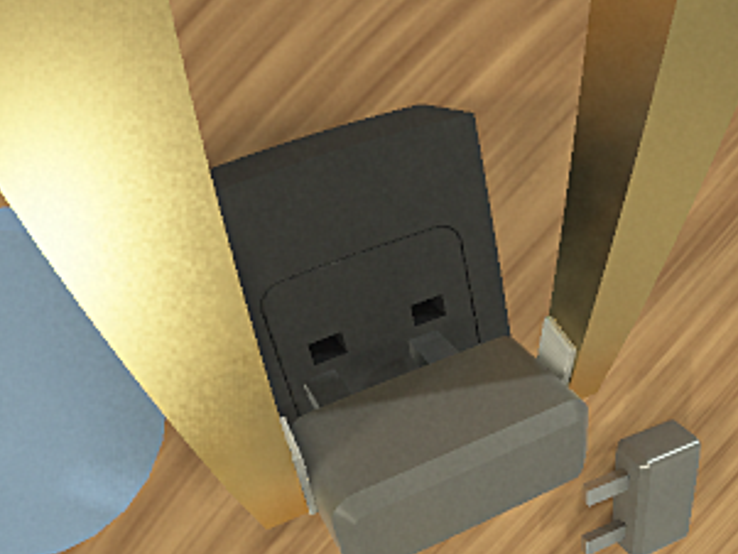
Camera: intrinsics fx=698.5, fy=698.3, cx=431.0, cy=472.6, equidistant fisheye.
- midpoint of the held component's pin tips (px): (372, 361)
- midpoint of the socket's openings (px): (379, 328)
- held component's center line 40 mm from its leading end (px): (471, 487)
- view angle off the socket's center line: 29.1 degrees
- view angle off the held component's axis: 38.0 degrees
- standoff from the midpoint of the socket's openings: 5.1 mm
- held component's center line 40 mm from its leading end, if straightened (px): (461, 466)
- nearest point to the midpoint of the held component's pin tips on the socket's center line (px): (387, 338)
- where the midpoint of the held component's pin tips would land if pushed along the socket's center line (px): (364, 351)
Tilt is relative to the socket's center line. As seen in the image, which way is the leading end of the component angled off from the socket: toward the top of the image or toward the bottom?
top
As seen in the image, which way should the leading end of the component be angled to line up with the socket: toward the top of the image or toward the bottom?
bottom
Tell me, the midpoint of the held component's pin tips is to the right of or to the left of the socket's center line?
left
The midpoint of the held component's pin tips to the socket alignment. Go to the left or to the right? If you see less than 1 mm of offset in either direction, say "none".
right
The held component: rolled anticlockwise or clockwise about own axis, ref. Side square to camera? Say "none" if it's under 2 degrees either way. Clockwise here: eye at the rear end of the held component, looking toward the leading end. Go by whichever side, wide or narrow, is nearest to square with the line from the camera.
clockwise
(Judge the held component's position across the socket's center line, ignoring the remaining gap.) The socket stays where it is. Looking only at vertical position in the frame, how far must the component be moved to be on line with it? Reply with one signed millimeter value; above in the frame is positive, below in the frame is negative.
+4.4 mm
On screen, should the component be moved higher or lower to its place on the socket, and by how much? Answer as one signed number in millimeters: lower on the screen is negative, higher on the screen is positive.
+4.4 mm
